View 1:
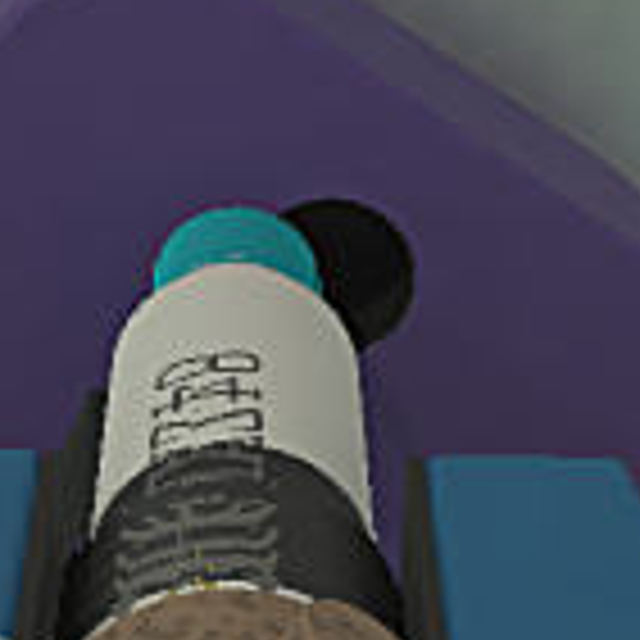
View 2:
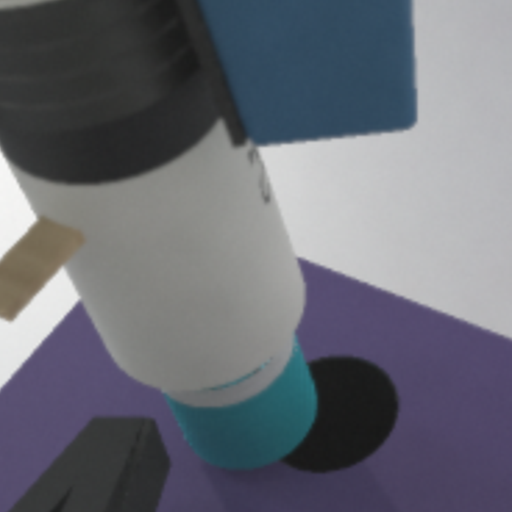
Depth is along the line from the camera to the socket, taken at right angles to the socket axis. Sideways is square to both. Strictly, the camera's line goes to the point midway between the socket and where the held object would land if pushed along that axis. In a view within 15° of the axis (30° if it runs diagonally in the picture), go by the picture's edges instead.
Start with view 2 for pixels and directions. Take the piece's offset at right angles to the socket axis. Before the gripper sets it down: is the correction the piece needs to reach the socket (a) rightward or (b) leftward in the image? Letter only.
a
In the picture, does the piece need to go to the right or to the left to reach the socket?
It needs to go to the right.
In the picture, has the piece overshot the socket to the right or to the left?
It has overshot to the left.
